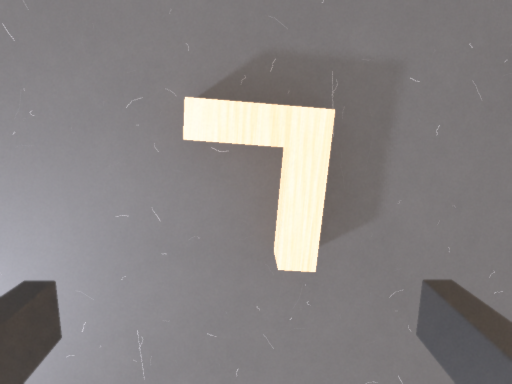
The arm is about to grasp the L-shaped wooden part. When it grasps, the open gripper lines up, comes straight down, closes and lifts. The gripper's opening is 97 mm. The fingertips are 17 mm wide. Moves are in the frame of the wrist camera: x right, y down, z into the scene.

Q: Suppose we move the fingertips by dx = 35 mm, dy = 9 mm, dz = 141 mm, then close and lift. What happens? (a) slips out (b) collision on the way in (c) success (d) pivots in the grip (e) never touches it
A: c

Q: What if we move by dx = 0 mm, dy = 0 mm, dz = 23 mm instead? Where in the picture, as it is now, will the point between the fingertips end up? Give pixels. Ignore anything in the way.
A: [245, 286]

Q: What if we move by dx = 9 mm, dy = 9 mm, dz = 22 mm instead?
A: [272, 315]

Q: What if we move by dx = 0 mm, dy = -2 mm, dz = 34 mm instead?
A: [245, 273]

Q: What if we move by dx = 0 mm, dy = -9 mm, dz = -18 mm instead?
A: [239, 296]

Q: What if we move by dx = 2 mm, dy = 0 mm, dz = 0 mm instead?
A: [248, 309]

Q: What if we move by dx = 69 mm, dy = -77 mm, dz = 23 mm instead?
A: [451, 58]

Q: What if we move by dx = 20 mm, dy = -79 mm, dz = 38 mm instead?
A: [299, 65]
